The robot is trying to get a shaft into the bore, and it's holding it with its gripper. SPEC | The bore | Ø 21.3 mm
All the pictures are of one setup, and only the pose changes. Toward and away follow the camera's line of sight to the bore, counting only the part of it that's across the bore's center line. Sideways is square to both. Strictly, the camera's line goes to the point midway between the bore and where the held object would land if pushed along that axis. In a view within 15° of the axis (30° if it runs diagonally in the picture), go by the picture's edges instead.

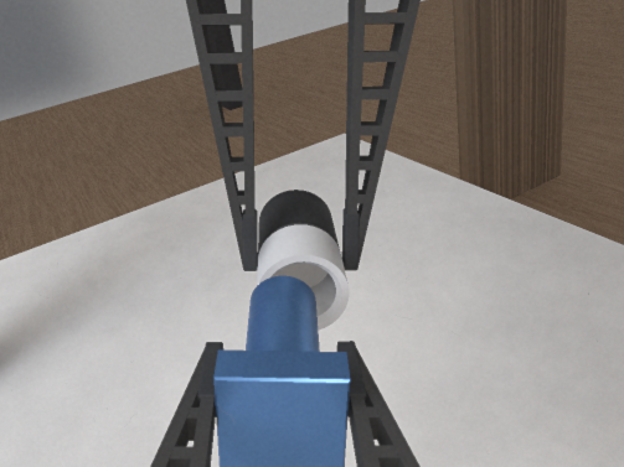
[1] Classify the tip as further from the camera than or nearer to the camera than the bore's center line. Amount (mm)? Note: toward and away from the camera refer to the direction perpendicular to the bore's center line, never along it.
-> Nearer, 1 mm

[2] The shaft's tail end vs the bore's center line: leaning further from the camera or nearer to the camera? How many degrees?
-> Further, 2°

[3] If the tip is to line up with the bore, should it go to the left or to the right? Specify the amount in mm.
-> Right, 6 mm

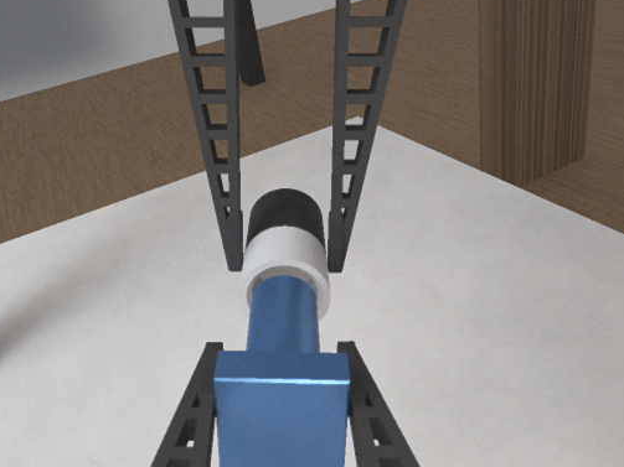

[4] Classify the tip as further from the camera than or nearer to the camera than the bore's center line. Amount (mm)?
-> Nearer, 2 mm

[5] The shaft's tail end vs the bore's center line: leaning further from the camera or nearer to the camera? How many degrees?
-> 0°

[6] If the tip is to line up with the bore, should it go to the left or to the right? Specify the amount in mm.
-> 0 mm

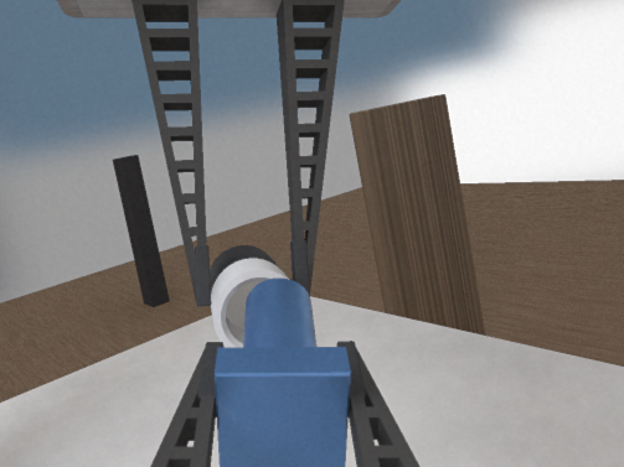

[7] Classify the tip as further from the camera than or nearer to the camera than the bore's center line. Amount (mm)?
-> Nearer, 1 mm

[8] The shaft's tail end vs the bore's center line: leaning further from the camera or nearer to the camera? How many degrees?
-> Further, 14°

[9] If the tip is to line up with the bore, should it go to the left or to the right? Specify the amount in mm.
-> Left, 7 mm

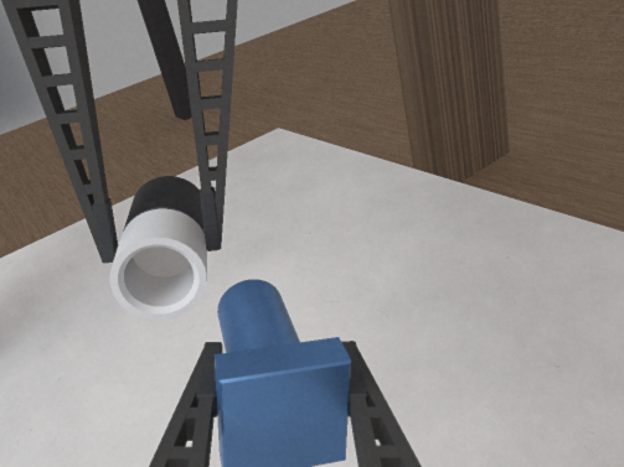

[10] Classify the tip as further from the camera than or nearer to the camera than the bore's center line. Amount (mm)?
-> Further, 8 mm

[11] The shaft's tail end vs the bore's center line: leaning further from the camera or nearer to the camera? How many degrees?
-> Nearer, 1°

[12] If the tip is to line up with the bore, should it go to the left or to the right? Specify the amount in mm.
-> Left, 28 mm

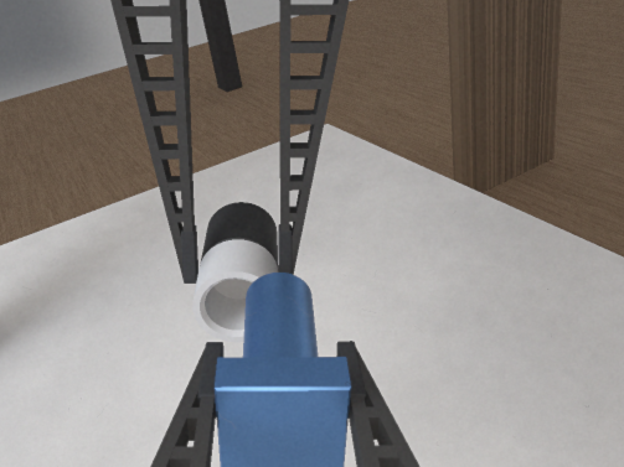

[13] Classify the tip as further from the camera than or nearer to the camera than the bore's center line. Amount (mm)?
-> Nearer, 13 mm

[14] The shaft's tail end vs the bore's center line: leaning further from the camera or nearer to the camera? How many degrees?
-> Further, 4°

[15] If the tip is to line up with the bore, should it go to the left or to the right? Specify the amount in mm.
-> Left, 14 mm

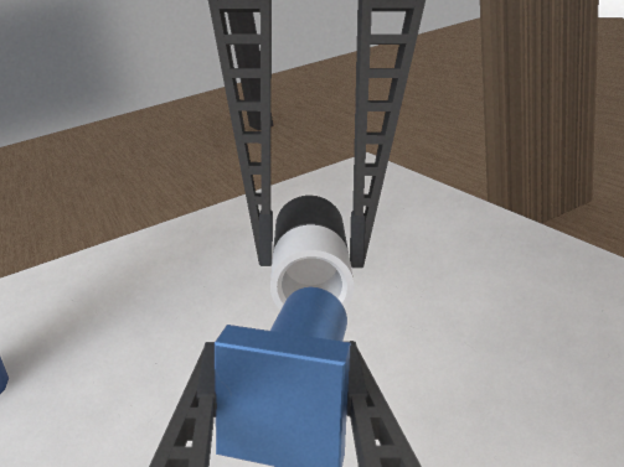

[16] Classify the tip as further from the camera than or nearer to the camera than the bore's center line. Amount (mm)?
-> Nearer, 3 mm

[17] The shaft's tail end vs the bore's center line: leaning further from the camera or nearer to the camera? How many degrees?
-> Nearer, 8°

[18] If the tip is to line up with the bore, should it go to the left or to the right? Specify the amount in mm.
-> 0 mm
